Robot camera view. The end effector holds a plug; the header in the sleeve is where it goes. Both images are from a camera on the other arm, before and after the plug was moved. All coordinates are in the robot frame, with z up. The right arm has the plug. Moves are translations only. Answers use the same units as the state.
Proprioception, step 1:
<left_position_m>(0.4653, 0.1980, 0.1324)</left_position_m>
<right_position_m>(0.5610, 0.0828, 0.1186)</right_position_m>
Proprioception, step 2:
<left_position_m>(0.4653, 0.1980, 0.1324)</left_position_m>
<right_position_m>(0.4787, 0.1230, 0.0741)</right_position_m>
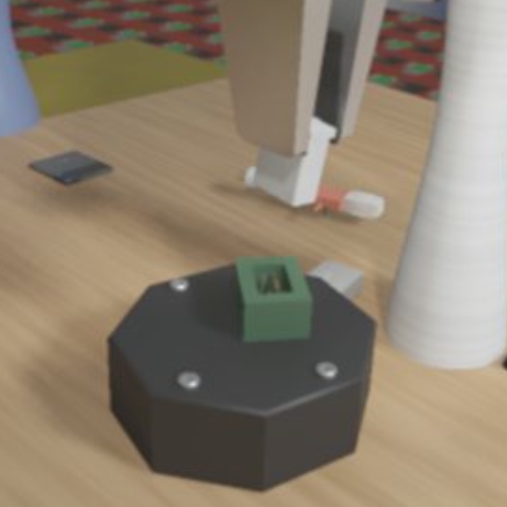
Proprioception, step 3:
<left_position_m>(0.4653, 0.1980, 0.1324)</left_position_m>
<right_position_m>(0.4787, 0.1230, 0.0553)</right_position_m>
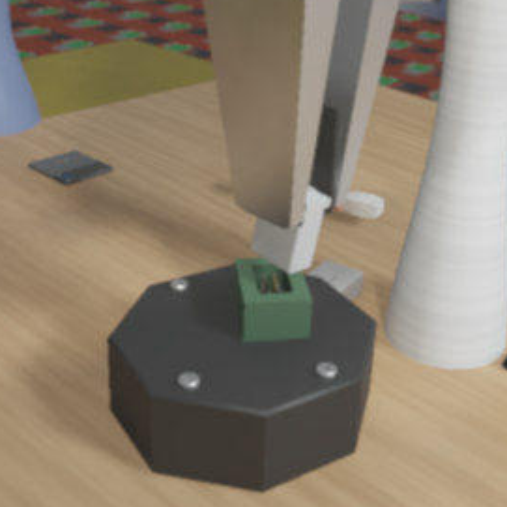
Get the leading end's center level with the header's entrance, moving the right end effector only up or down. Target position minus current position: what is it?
(0.0000, 0.0000, -0.0062)
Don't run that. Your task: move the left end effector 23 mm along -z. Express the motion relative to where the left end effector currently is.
(0.0000, 0.0000, -0.0230)
